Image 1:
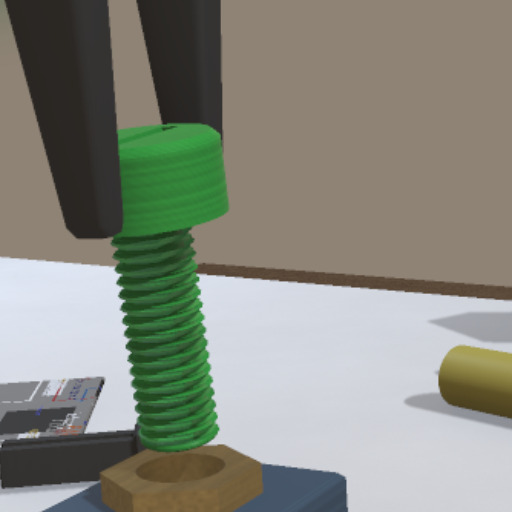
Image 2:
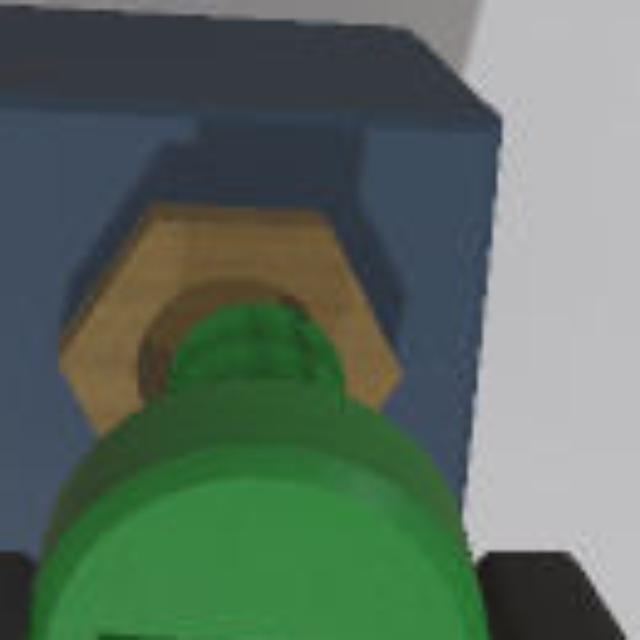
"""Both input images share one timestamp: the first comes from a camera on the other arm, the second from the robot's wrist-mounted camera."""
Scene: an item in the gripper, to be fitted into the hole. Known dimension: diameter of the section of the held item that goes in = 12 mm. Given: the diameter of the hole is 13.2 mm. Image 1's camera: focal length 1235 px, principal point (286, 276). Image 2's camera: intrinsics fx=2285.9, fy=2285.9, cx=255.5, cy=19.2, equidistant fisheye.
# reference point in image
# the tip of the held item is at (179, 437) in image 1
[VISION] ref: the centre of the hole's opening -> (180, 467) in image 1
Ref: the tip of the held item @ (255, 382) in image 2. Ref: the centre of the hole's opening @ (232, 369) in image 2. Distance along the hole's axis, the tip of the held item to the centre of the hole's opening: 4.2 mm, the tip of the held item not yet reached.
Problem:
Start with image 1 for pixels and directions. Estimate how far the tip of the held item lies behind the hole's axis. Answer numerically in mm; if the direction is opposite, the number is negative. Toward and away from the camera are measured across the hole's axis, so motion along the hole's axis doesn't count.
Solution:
1
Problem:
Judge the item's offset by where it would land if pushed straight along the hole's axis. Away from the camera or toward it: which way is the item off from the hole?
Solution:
away
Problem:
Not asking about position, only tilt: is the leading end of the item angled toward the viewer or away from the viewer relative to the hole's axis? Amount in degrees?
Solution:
away, 5°
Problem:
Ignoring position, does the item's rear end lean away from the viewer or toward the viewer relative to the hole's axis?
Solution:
toward
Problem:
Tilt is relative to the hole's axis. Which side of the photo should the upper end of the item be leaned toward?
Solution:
The right.
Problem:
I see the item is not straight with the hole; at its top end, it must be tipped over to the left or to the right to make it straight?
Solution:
It must be tipped to the right.
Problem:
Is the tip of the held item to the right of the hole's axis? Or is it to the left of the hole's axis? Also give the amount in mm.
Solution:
0 mm
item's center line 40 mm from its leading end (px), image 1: (142, 170)
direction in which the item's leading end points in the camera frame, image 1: [0.11, 0.96, 0.26]
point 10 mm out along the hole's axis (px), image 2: (247, 417)
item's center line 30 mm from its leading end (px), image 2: (255, 556)
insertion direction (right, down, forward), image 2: [-0.11, -0.16, 0.98]
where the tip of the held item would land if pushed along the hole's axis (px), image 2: (249, 363)
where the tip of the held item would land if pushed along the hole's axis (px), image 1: (182, 464)
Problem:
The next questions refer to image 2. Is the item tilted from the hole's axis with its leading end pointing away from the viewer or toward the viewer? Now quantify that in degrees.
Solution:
away, 2°
